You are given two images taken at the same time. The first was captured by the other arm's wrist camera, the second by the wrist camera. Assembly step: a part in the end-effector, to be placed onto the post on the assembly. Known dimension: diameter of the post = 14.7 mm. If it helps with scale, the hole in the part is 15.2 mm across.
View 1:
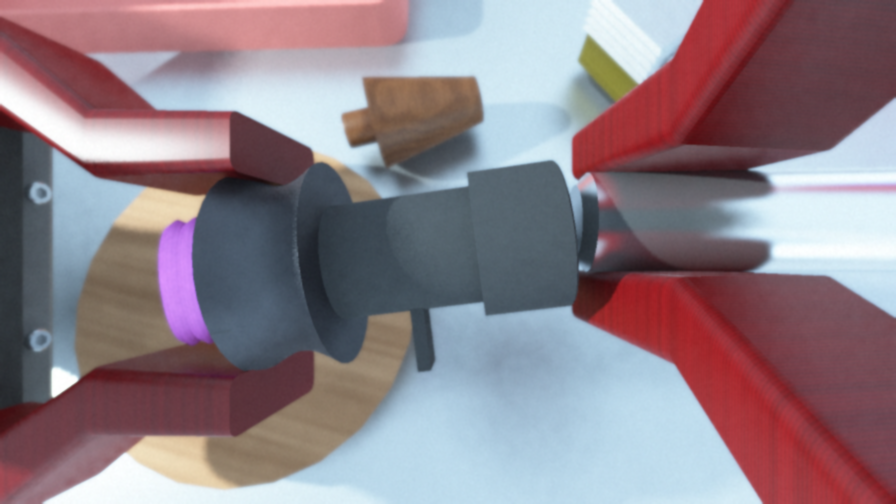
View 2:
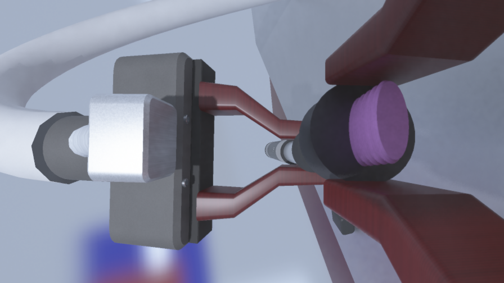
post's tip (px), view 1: [573, 222]
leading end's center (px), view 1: [560, 233]
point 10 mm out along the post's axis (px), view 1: [506, 223]
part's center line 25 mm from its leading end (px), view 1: [394, 255]
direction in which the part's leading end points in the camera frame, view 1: [0.99, -0.13, -0.09]
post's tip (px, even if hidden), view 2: [315, 153]
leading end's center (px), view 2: [313, 150]
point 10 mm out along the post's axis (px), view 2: [322, 154]
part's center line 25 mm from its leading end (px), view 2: [333, 142]
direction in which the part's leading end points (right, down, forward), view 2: [-0.03, 0.14, 0.99]
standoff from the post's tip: 0.0023 m
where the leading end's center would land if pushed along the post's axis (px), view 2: [312, 150]
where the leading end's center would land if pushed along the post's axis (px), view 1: [575, 233]
